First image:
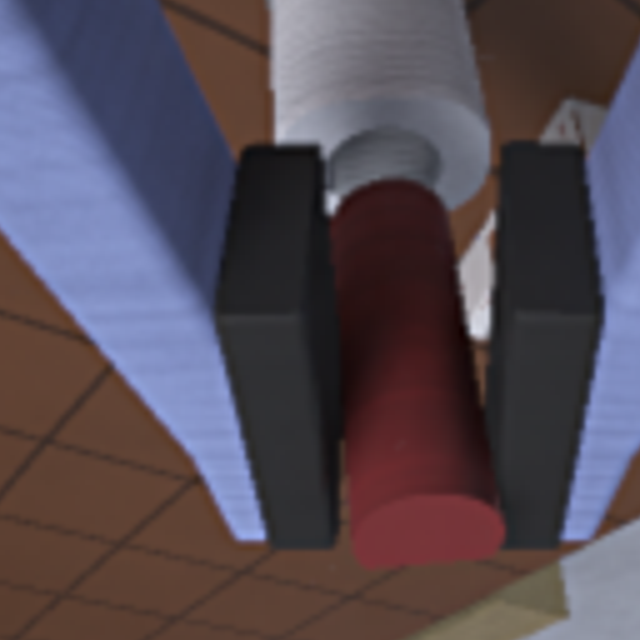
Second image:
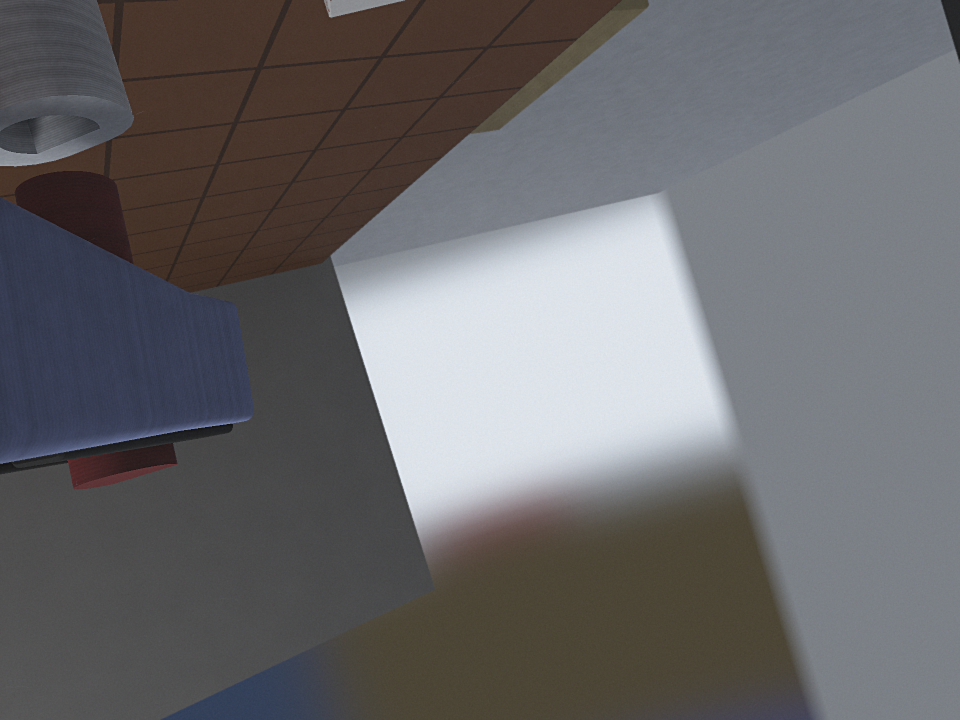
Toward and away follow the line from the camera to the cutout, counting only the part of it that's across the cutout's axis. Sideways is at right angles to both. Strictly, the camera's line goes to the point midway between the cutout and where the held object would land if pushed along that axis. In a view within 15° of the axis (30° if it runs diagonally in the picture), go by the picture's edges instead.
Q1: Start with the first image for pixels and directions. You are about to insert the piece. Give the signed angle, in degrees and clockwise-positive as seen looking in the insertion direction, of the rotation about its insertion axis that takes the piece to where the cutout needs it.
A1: +2°
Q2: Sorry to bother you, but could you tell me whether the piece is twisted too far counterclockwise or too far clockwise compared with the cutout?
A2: Counterclockwise
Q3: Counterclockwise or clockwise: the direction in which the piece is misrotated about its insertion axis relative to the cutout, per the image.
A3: counterclockwise
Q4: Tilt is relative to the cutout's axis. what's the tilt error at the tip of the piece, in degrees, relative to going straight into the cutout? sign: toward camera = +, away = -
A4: -9°
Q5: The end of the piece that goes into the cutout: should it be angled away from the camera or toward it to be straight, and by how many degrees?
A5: Toward the camera, 9°
